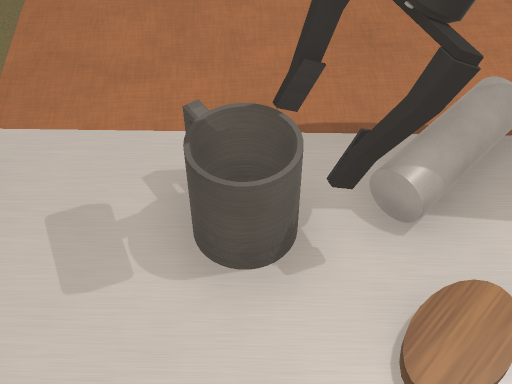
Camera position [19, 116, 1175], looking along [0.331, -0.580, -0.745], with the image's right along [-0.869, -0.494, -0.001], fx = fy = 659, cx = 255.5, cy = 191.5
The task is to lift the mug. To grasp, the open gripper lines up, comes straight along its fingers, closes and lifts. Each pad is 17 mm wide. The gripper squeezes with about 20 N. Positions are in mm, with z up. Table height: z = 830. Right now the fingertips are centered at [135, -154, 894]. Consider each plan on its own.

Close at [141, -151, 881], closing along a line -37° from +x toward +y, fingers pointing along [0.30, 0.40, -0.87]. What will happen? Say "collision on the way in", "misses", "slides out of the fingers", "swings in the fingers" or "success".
slides out of the fingers

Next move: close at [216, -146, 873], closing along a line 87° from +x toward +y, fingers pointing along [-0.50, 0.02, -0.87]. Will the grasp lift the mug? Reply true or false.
true

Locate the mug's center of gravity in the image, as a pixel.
[239, 187]

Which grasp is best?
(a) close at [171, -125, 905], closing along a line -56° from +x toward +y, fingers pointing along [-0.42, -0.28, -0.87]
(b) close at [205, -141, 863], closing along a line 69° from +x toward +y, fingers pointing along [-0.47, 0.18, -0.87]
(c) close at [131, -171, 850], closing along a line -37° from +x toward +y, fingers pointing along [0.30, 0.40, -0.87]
(b)

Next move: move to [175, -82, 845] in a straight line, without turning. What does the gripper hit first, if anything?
The mug

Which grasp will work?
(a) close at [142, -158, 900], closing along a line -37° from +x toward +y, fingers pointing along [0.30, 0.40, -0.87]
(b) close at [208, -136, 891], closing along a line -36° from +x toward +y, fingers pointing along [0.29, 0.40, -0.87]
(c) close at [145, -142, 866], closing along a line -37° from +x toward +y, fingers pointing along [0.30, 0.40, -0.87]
(b)
